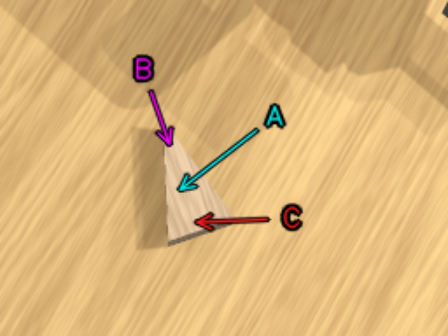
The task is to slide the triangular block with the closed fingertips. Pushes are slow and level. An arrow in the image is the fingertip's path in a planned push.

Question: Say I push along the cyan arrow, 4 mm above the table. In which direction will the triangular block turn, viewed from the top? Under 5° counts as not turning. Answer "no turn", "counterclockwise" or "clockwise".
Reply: counterclockwise
